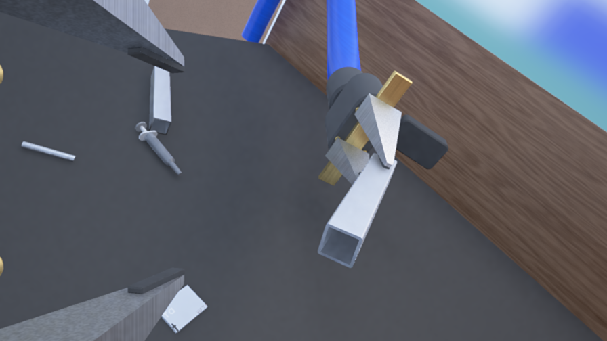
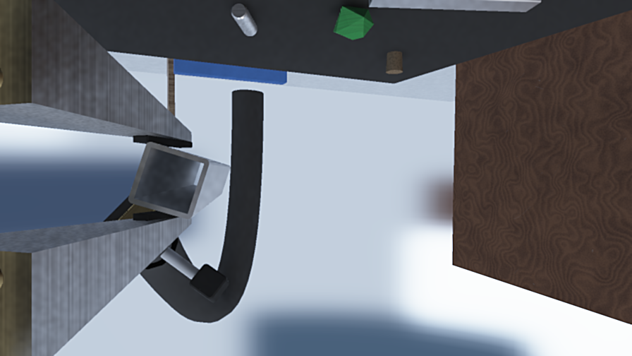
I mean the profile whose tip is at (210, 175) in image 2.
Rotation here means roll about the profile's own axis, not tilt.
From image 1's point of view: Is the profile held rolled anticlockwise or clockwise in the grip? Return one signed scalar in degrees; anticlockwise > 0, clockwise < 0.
18
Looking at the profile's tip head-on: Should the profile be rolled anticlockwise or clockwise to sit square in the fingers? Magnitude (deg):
Clockwise, 18°
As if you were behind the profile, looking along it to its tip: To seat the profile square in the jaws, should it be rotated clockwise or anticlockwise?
Anticlockwise
